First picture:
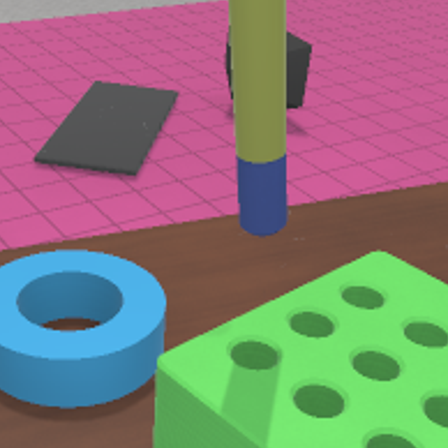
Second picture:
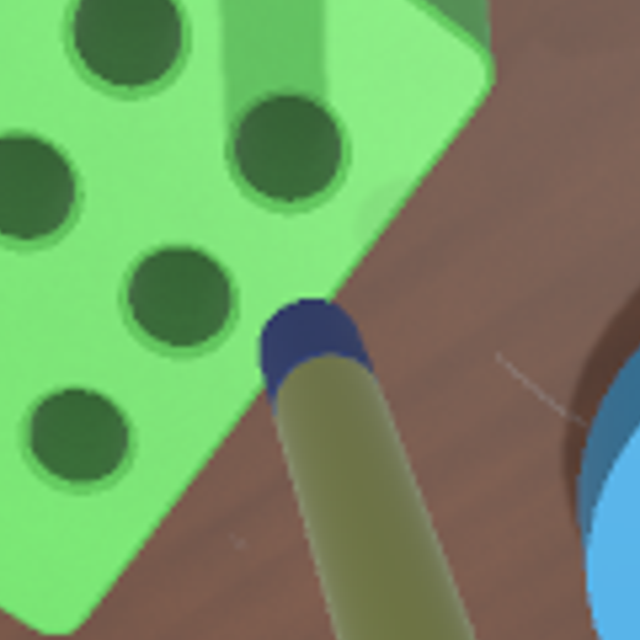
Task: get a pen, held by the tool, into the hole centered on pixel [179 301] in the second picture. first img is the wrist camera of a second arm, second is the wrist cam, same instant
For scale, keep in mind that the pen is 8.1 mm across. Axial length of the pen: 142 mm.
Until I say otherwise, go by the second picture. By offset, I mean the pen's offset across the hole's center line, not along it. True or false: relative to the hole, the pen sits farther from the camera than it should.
False
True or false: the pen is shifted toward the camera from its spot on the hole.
True
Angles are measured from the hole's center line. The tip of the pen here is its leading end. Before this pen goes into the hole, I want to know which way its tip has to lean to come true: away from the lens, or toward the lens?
Toward the lens
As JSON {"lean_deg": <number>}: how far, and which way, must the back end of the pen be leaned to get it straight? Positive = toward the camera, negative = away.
{"lean_deg": -6}
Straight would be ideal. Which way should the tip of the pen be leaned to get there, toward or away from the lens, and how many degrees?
Toward the lens, 6°
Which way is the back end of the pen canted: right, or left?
It's canted right.
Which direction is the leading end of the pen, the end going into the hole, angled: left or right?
left
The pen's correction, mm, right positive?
-10.7 mm
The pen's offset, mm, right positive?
10.7 mm
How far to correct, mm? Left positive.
10.7 mm
